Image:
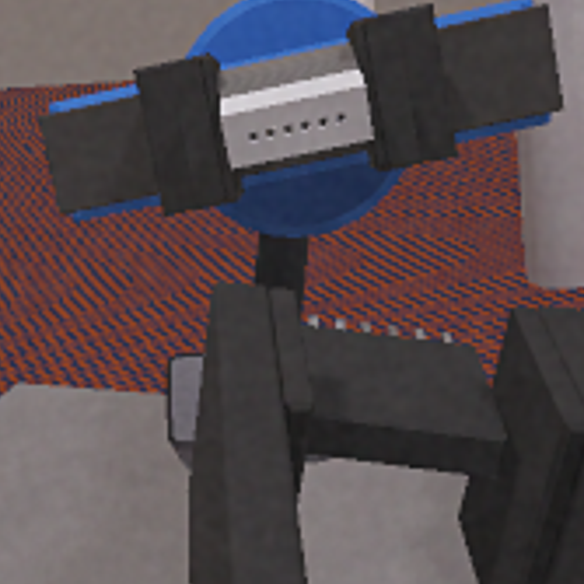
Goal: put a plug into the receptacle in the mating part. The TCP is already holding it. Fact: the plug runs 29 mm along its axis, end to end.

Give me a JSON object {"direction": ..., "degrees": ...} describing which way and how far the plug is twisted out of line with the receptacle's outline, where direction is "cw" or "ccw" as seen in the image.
{"direction": "cw", "degrees": 17.7}

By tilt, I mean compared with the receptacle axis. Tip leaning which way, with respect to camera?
Away from the camera.

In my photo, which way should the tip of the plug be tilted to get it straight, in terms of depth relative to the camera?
Toward the camera

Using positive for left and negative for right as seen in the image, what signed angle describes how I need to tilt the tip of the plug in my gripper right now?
2.1°

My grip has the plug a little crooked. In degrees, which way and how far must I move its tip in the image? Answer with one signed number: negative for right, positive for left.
2.1°

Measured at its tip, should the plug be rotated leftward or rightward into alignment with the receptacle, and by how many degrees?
Leftward, 2.1°

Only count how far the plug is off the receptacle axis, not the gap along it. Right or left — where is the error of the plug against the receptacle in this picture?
Right

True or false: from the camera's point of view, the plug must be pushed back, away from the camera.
True

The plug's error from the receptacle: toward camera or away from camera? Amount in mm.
Toward camera, 0.9 mm.
